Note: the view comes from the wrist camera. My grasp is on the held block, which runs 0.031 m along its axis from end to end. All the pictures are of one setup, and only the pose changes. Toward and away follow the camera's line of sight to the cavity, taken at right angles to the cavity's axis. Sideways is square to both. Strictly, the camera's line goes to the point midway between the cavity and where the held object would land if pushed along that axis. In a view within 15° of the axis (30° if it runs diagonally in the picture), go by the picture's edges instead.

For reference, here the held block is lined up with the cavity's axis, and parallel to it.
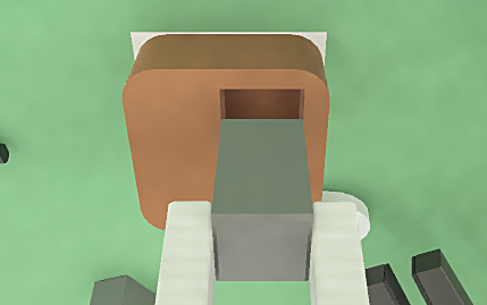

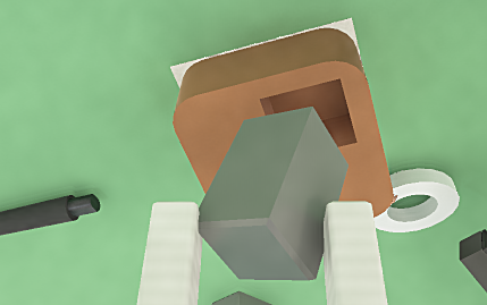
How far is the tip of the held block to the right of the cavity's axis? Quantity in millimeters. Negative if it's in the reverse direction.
-3.5

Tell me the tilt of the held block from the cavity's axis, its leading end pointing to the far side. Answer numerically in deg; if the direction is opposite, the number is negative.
-8

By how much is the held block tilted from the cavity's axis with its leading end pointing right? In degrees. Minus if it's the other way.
20

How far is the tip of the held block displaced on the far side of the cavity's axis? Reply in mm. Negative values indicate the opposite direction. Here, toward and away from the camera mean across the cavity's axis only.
-5.4

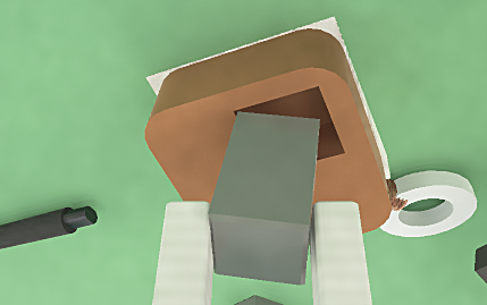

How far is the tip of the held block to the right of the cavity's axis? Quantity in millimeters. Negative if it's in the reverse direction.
-2.8

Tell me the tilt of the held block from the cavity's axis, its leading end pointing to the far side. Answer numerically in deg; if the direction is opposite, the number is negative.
-3

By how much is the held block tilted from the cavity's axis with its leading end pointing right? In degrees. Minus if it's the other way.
6

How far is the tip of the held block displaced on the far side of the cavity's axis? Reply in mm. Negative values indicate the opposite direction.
1.3

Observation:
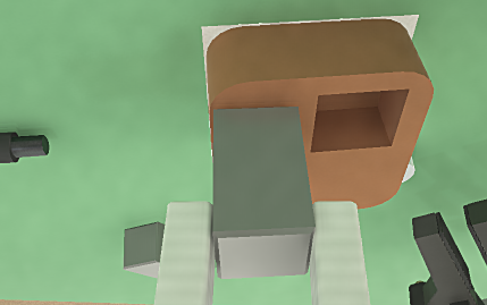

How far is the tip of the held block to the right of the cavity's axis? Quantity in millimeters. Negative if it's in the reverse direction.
-23.7

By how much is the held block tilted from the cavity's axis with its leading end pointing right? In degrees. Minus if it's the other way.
3

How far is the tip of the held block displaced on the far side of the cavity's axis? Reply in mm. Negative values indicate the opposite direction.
-5.3

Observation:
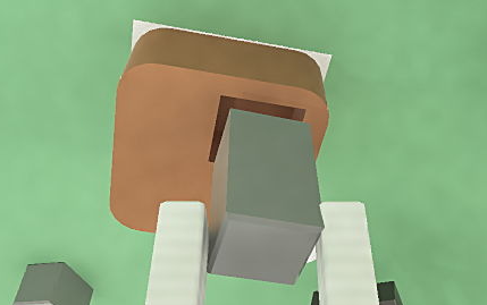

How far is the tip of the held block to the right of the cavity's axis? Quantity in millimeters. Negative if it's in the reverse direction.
1.1

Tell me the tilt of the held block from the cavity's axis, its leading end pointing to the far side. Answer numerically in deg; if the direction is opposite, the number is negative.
-5

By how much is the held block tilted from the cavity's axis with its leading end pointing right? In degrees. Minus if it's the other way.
-1

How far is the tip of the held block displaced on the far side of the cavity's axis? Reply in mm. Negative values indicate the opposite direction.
-2.8

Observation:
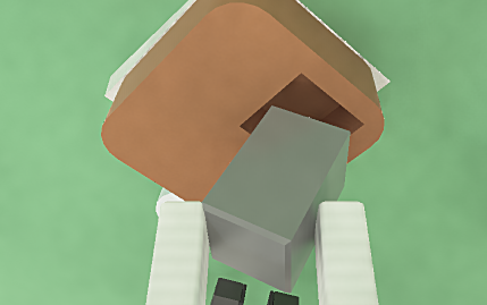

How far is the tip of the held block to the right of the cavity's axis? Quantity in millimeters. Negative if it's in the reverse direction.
1.8

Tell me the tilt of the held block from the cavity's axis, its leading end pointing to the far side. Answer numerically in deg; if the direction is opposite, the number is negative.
-5

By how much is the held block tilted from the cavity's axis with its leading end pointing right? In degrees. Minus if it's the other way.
26

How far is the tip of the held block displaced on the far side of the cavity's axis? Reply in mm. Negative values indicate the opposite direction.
1.9

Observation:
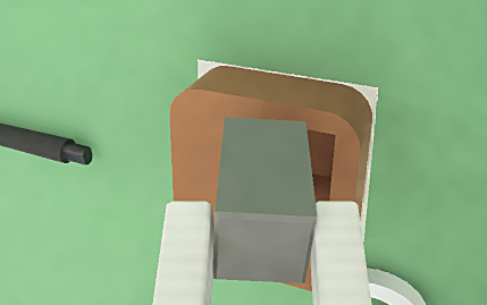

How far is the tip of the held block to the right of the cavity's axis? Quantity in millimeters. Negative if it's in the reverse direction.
-8.0

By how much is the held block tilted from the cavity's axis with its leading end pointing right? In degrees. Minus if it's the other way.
-22

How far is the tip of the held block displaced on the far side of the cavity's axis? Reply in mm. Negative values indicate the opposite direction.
-4.2

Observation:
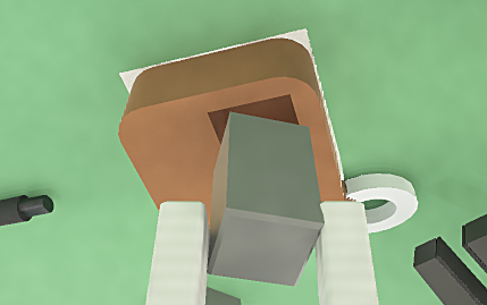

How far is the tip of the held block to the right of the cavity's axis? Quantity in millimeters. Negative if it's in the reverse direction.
0.1

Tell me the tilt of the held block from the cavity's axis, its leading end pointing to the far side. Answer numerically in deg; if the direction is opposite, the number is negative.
2

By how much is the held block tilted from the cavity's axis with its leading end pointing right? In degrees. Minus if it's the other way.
-1

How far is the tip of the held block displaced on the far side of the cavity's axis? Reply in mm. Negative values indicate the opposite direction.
-2.7
